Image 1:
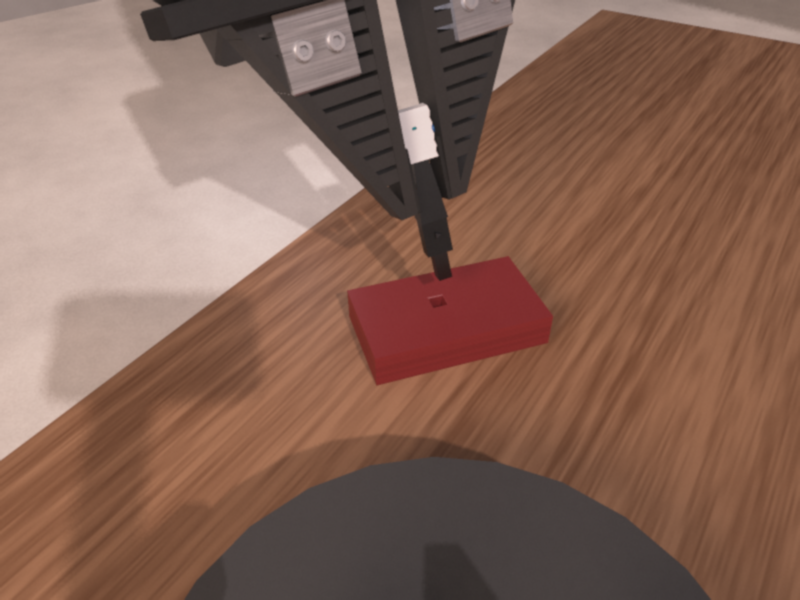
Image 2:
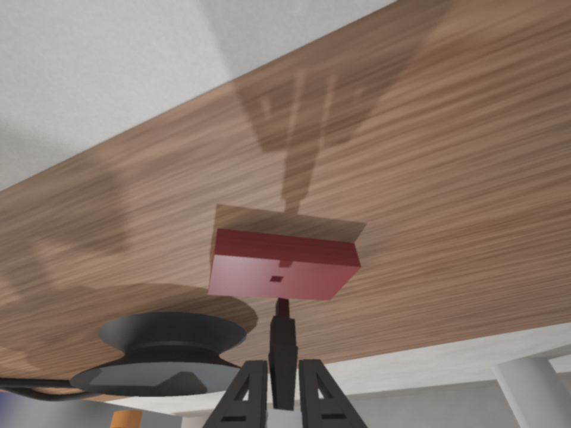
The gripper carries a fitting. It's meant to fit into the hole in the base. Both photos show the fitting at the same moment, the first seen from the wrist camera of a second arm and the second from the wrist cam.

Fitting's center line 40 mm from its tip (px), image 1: (414, 138)
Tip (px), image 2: (282, 301)
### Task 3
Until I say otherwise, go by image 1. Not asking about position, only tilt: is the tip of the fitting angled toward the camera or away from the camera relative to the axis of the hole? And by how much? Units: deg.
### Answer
Toward, 12°
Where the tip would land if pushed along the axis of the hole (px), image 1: (442, 299)
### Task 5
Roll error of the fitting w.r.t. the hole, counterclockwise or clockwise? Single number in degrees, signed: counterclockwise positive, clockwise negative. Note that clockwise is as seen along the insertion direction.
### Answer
-1
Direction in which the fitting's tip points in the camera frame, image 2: [-0.02, -0.54, 0.84]
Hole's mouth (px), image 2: (276, 279)
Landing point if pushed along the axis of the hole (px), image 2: (280, 279)
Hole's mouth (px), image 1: (438, 301)
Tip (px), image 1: (443, 276)
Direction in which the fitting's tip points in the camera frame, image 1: [0.22, 0.86, 0.46]
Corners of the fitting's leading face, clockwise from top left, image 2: (278, 297), (289, 298), (286, 306), (275, 304)
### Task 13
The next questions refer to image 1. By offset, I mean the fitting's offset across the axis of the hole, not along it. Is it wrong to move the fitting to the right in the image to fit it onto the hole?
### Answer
Yes
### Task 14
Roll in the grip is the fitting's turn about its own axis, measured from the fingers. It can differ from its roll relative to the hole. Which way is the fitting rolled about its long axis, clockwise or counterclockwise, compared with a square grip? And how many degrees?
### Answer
Clockwise, 16°
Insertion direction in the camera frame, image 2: [-0.07, -0.76, 0.65]
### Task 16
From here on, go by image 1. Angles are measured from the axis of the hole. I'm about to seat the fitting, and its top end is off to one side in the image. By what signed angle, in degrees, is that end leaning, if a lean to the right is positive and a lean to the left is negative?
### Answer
-13°
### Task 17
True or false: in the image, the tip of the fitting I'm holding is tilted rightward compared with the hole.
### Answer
True
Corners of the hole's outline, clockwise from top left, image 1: (428, 297), (442, 294), (447, 304), (433, 307)
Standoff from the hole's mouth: 8.7 mm
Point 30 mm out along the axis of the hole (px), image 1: (441, 214)
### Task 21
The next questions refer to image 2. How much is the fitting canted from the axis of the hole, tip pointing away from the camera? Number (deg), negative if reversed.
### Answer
17
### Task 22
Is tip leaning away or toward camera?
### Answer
away
